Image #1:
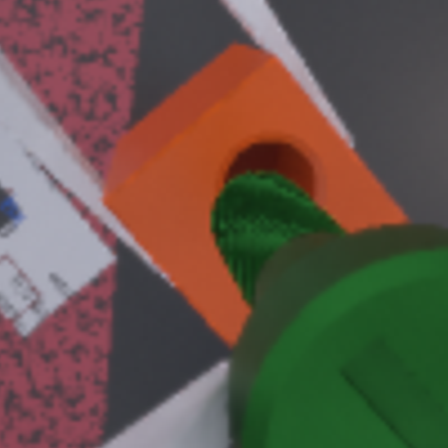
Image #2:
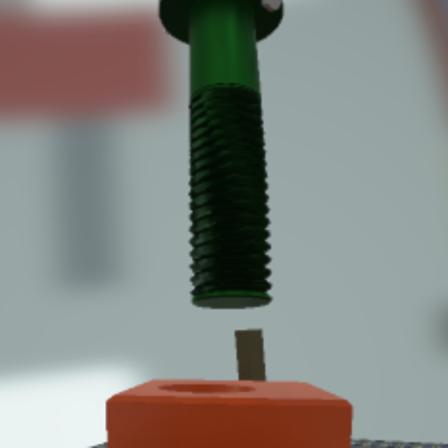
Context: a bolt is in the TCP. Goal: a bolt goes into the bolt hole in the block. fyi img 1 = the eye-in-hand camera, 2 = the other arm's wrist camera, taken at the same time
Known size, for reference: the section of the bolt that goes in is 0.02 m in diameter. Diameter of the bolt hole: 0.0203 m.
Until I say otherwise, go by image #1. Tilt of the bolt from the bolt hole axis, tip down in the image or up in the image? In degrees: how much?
1° up
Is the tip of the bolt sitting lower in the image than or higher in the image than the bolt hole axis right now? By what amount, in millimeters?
3 mm lower
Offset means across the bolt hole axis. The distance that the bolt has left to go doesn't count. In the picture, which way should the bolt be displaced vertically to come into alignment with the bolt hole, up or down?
Up
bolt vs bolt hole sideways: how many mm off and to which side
5 mm, left
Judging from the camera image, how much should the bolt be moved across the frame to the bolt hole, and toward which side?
5 mm toward the right
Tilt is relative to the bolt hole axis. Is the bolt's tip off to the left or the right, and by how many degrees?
The left, 3°
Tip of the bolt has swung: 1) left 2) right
1
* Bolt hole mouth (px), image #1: (271,188)
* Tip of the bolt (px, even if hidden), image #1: (258,219)
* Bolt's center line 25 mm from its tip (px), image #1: (281,249)
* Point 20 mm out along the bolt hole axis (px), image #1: (283,204)
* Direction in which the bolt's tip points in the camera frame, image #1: [-0.30, -0.21, 0.93]
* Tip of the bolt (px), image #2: (231,303)
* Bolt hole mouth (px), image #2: (206,388)
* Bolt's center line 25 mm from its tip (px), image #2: (229,204)
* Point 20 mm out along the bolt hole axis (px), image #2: (208,304)
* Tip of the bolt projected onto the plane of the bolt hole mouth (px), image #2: (230,388)
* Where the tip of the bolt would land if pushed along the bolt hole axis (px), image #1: (248,201)
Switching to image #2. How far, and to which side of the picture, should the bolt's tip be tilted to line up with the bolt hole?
2° to the left
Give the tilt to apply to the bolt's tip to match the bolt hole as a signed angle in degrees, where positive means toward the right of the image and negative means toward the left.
-2°
